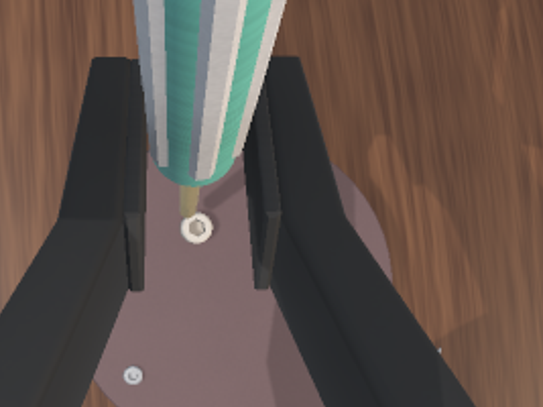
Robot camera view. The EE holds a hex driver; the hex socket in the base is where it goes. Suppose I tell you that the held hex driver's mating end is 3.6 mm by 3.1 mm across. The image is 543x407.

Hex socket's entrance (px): (196, 227)
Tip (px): (187, 210)

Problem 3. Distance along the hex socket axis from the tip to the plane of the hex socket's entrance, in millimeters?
Can't tell exactly from nearly end-on: probably 0 to 15 mm. A look from the side would help.
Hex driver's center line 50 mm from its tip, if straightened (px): (217, 195)
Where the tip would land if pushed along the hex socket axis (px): (184, 212)

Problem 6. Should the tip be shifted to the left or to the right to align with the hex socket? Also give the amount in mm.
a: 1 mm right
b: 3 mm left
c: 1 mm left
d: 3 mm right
d

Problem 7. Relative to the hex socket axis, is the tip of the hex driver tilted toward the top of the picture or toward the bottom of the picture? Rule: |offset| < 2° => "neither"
Down

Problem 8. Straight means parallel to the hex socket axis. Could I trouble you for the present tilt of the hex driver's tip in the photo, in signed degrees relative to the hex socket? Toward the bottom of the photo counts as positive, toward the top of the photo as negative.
+9°

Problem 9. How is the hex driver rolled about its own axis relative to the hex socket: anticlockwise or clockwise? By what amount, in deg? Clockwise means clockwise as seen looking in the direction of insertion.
Unclear from this view: somewhere between 20° clockwise and 10° anticlockwise. A closer look or another angle would help.

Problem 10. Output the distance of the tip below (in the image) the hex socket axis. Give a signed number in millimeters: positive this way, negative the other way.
-3

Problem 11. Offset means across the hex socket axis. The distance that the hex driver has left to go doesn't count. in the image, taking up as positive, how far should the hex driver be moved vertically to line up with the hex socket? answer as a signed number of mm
-3 mm

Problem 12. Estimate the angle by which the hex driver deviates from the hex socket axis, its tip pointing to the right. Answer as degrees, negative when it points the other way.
4
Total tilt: 10°
